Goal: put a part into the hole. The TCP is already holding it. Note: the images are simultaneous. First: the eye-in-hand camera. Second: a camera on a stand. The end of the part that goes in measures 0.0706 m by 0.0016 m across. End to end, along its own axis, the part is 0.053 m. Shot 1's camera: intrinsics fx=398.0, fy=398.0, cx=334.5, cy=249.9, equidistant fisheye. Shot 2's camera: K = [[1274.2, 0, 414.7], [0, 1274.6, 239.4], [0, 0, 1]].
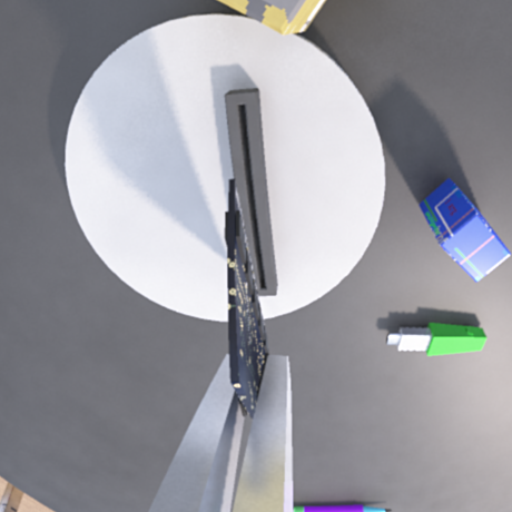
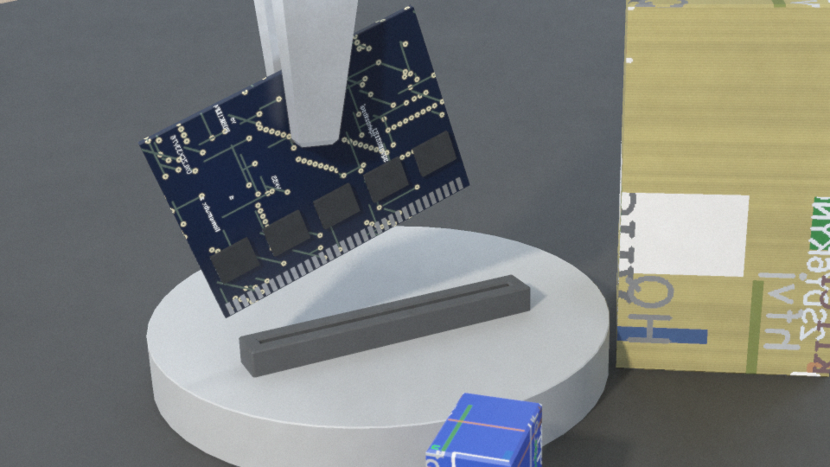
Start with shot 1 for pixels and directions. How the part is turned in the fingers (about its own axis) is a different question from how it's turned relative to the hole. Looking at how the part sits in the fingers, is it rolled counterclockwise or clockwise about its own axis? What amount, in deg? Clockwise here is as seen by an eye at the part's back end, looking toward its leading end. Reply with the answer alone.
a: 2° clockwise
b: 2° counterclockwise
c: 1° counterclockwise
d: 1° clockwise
a

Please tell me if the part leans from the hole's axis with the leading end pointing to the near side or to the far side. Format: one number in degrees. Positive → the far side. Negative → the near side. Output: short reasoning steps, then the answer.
Leading end at (249, 263)
30 mm back along its center line: (254, 349)
If it were straight, that would be at (234, 328)
The difference has a component of 21.2 px to the far side
At about 2.61 px/mm, that's 21.2 / 2.61 = 8.1 mm
Its back end leans asin(8.1 / 30) = 16° that way, so its leading end points to the near side
Final answer: -16

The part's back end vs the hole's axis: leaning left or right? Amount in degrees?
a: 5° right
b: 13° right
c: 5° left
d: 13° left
b

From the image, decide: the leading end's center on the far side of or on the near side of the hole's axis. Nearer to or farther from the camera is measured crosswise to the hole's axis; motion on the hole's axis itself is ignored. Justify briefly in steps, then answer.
Shot 1: leading end at (249, 263), hole at (251, 206)
Shot 2: leading end at (349, 249), hole at (389, 310)
Let g be the gap along the axis, d the offset away from shot 1's camera, and s the offset to the right in shot 1
s ≈ 4.2 mm
In shot 1 it looks 17.3 mm out along the axis: 0.45 g + 0.89 d - 0.03 s = 17.3
In shot 2 it looks 15.8 mm out along the axis: 0.9 g - 0.02 d - 0.43 s = 15.8
Solving: g = 19.8 mm, d = 9.6 mm
Final answer: Far side

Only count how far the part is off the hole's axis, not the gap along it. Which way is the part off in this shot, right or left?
It's off to the right.

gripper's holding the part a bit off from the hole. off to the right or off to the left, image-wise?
to the right
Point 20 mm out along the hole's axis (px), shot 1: (242, 235)
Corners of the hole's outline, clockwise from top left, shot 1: (237, 107), (244, 106), (265, 287), (259, 287)
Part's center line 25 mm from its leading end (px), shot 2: (317, 169)
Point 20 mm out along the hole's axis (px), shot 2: (386, 239)
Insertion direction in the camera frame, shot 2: [0.03, 0.93, 0.38]
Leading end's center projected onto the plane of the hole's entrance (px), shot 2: (353, 320)
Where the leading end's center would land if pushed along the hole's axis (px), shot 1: (256, 232)

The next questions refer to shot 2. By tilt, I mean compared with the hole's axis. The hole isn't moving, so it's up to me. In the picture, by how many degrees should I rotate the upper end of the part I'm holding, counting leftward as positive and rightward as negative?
-15°

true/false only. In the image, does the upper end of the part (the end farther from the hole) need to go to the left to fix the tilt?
false
